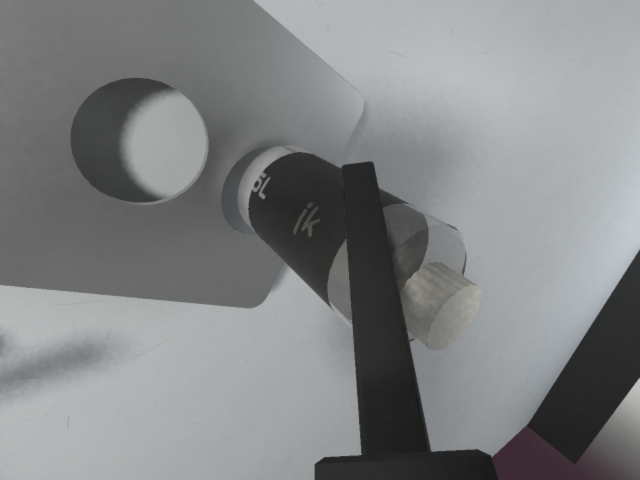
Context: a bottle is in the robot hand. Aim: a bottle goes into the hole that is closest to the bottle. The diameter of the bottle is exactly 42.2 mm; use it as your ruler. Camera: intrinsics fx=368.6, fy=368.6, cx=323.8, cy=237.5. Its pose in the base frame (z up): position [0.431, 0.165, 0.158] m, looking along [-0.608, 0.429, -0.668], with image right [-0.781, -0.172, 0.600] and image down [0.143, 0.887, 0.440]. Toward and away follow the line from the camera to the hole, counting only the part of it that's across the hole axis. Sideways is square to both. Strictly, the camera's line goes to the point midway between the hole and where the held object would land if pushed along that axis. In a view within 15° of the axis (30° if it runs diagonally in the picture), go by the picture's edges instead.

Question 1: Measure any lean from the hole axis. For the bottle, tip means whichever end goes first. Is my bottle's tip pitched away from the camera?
Yes.
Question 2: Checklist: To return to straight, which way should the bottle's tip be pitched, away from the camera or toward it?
The tip should be pitched 2.9° toward the camera.
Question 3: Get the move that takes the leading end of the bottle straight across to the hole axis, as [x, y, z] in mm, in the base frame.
[4.6, 2.3, 0.0]
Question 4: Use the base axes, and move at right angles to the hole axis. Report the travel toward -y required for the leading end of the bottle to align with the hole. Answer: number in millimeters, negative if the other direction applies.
-2.3
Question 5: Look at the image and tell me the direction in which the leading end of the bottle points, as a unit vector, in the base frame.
[-0.05, 0.01, -1.00]
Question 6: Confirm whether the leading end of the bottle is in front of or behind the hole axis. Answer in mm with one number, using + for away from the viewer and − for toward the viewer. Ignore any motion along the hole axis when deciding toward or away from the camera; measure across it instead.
2.5
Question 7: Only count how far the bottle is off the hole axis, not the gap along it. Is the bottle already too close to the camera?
No
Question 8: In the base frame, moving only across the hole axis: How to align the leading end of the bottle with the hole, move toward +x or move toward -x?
+x
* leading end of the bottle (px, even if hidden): (280, 190)
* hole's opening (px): (267, 193)
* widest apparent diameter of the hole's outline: 97 px
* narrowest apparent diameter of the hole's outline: 79 px
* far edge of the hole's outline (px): (296, 214)
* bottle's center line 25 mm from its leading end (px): (309, 212)
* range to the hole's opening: 16.9 cm
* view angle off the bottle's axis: 35.4 degrees
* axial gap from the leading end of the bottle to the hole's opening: 3.3 mm
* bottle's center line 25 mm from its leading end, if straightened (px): (312, 212)
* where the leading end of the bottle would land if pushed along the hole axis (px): (276, 188)
